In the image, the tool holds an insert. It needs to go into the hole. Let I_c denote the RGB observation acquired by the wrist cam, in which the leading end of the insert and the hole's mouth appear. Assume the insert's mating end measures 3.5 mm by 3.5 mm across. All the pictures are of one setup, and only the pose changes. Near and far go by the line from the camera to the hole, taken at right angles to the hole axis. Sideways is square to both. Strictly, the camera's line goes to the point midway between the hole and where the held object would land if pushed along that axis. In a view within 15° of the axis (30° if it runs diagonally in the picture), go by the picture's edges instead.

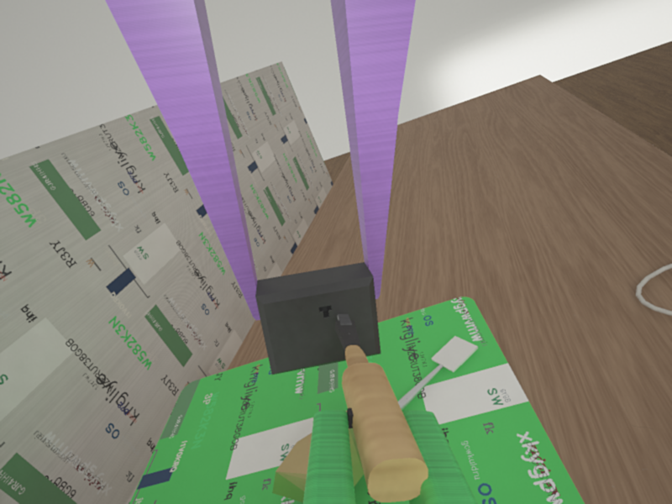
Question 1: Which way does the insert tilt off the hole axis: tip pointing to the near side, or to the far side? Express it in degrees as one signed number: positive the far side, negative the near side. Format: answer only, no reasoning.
3

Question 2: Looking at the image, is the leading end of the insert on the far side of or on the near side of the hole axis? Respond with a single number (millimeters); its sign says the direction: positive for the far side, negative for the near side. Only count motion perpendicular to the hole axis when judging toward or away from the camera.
3.8

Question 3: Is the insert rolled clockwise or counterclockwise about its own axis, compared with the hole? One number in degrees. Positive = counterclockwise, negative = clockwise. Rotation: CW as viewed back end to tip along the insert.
-9

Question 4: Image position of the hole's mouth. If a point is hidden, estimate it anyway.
(325, 312)

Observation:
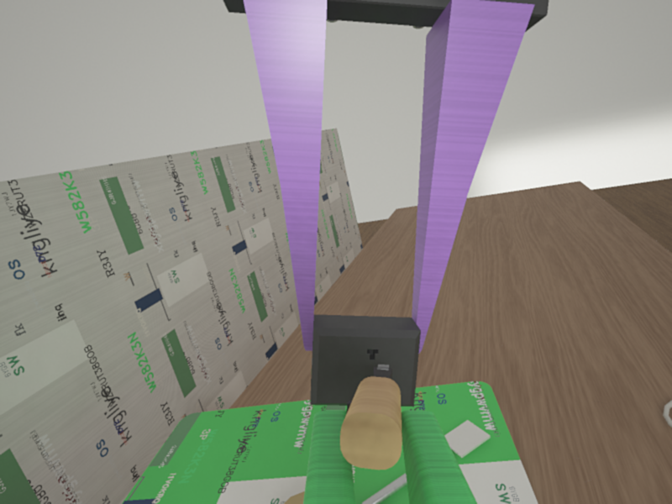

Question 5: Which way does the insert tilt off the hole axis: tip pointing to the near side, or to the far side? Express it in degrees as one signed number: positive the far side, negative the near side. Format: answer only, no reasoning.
19

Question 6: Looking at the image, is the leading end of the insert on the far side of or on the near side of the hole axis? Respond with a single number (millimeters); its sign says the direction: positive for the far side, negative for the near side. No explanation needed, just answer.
1.7

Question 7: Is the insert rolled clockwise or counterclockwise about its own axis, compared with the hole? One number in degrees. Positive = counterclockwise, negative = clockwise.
1

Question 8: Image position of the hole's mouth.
(372, 354)

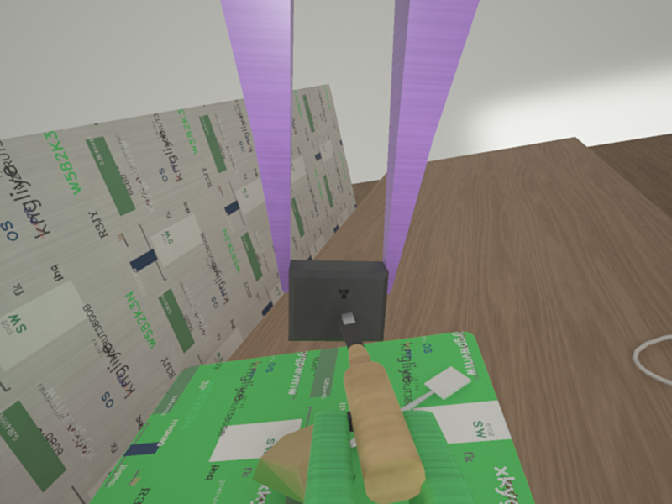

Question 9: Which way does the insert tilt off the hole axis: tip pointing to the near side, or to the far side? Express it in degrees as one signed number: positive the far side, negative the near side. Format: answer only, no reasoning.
-1

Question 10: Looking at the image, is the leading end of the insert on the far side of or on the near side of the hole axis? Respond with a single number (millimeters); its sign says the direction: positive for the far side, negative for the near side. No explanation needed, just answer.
-1.1

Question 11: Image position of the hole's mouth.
(344, 294)

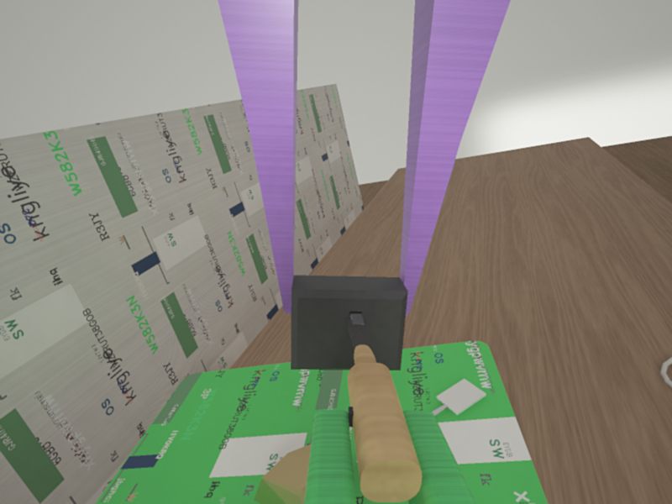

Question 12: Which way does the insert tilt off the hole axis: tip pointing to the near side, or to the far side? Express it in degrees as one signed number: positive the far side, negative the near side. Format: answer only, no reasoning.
0

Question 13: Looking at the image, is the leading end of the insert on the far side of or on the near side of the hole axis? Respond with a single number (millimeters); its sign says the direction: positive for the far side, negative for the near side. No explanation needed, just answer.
0.0

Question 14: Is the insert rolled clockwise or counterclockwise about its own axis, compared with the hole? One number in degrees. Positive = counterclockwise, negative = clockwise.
0

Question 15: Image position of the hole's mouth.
(355, 317)

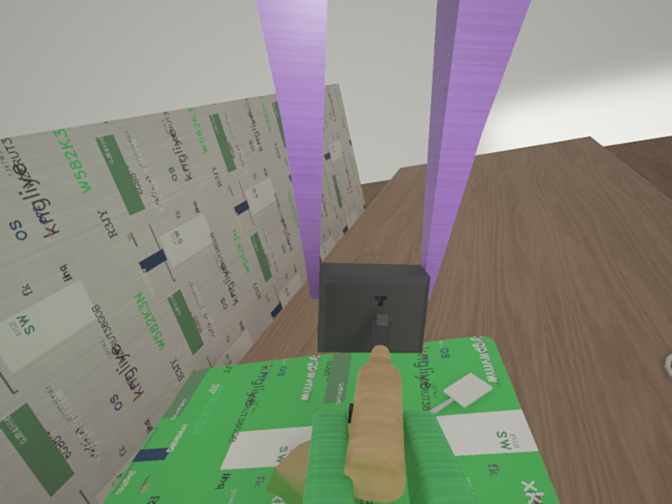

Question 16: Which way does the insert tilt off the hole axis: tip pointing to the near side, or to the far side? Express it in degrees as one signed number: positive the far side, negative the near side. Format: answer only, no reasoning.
4

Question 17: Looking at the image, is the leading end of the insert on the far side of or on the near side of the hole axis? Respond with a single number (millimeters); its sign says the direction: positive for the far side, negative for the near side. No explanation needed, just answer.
2.3

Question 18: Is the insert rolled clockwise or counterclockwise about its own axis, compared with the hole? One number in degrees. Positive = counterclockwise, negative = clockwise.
0

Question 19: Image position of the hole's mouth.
(380, 301)

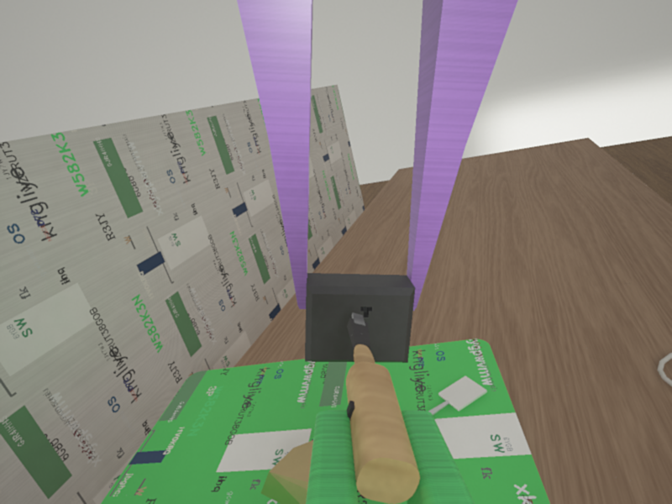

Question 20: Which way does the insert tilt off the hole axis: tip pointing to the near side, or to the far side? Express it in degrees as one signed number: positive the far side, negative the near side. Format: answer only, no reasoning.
0

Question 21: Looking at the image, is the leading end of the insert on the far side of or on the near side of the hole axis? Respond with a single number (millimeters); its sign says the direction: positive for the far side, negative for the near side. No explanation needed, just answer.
-3.0

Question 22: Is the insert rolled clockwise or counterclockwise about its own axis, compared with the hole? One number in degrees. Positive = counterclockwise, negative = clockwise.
-15

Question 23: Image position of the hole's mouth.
(366, 312)
